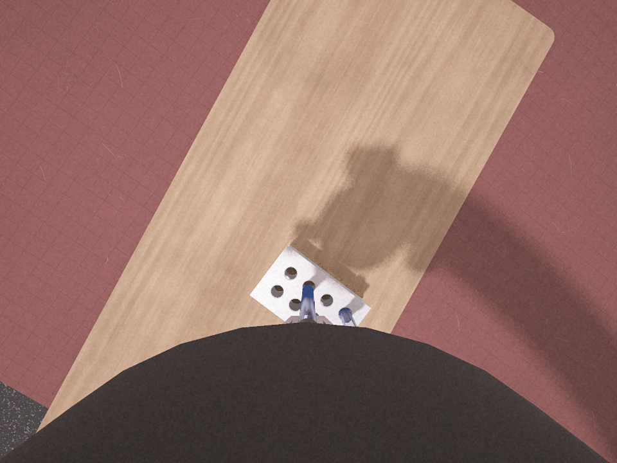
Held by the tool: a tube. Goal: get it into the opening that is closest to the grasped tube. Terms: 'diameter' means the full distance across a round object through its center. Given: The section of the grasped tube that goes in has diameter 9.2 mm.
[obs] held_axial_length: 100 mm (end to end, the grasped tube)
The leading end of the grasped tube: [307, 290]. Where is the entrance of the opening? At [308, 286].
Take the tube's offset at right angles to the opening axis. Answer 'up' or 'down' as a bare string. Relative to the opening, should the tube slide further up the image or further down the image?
up
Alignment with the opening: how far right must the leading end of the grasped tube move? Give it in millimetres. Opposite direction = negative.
+0.8
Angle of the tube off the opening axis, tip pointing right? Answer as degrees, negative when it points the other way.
0
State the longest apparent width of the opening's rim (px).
13
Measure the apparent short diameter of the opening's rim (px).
12
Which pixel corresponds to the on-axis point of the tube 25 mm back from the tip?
[307, 297]
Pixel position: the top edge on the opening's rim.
[308, 280]
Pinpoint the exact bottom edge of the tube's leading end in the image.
[307, 296]
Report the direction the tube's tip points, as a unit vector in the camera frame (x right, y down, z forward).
[0.00, 0.00, 1.00]
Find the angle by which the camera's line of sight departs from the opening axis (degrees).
10
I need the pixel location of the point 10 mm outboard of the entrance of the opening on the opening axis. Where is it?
[308, 289]
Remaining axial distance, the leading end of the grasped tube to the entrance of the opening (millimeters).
Unclear when looking along the axis: roughly 5 to 31 mm. A side view would settle it.
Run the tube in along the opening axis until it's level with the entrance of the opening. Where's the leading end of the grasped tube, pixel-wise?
[307, 288]
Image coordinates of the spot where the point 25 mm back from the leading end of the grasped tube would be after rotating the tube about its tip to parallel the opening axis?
[307, 297]
